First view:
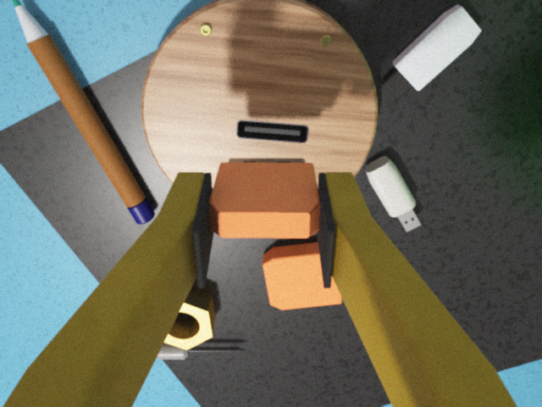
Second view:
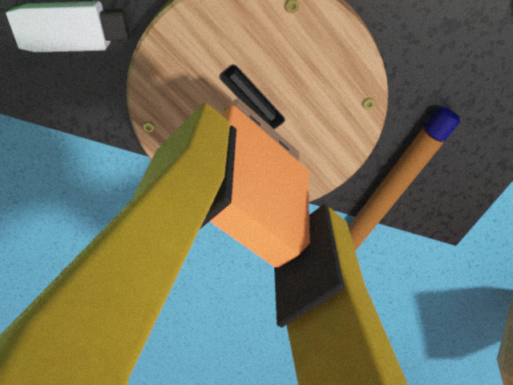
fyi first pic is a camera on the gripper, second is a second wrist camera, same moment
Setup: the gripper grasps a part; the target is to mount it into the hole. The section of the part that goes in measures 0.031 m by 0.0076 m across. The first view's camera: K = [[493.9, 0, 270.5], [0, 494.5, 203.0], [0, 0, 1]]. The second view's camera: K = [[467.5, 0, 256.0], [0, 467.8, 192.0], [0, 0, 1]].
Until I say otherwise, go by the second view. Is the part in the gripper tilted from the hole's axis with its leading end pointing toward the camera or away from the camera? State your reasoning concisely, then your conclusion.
If it were straight, the part would be seen about 31° from end-on
It's seen about 34° from end-on
Its back end leans 34 - 31 = 3° away from the camera, so its leading end points toward the camera
Answer: Toward
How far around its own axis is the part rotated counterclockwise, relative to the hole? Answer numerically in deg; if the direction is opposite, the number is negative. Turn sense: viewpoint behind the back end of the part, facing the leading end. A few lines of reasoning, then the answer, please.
Across its leading end, its midline runs from (229,103) to (293,158)
Matched to the hole, that would run from (232,101) to (290,160)
So it's rolled about 5° counterclockwise
Answer: 5
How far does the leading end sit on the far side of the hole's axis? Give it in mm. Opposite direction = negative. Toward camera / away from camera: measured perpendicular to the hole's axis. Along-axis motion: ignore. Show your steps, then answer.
The second view: leading end at (262,132), hole at (253,98)
The first view: leading end at (267,166), hole at (272,131)
Let g be the gap along the axis, d the offset away from the second view's camera, and s the offset to the right in the second view
s ≈ 4.3 mm
In the second view it looks 11.0 mm out along the axis: 0.46 g + 0.89 d - 0.02 s = 11.0
In the first view it looks 14.0 mm out along the axis: 0.37 g - 0.7 d + 0.62 s = 14.0
Solving: g = 27.4 mm, d = -1.7 mm
Answer: -1.7
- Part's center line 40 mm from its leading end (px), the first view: (264,212)
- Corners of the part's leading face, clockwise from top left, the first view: (228,157), (305,158), (305,175), (229,175)
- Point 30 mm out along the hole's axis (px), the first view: (272,160)
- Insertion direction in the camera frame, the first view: [0.01, -0.50, 0.87]
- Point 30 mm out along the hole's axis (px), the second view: (249,139)
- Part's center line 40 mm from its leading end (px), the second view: (253,211)
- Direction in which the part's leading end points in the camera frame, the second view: [0.07, -0.66, 0.75]
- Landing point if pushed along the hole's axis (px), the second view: (264,95)
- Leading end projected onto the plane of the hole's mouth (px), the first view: (267,140)
